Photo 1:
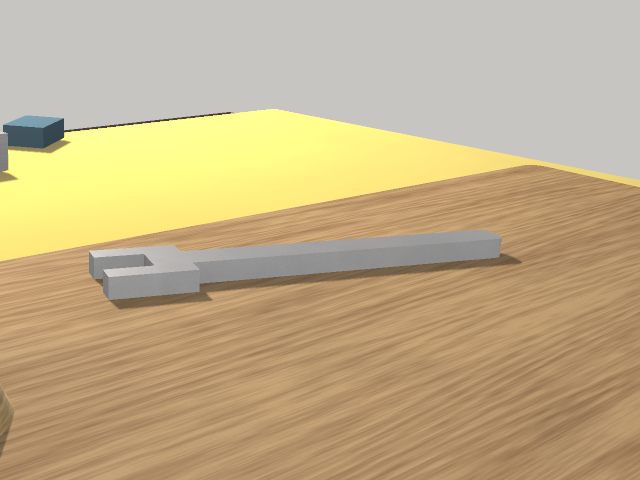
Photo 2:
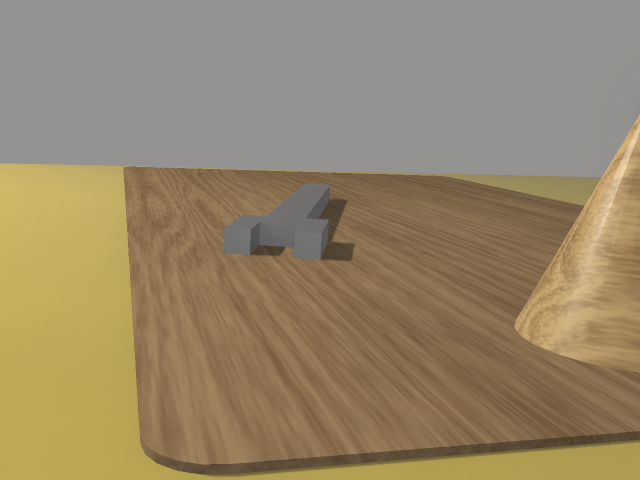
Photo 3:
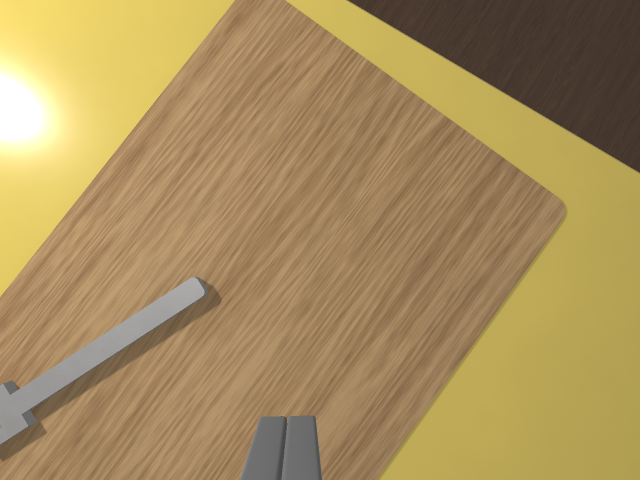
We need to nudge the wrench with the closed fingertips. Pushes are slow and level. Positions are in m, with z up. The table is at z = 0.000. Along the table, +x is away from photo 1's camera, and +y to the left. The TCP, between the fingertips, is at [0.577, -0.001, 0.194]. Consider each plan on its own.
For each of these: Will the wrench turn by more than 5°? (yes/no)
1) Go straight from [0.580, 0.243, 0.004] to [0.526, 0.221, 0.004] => yes
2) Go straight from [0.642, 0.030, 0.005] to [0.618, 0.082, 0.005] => no
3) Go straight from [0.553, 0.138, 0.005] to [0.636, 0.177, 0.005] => yes
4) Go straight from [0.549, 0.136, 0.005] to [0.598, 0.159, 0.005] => yes
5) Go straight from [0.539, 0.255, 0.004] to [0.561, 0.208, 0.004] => no
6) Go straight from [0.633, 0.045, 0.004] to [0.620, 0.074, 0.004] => no
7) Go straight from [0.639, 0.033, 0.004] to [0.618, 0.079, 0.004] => no
